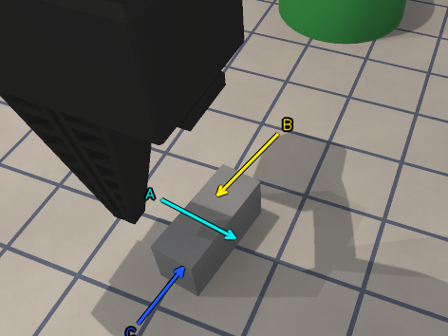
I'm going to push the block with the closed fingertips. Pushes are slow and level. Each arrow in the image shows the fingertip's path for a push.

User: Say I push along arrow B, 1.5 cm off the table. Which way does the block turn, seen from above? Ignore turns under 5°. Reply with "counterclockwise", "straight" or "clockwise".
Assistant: counterclockwise
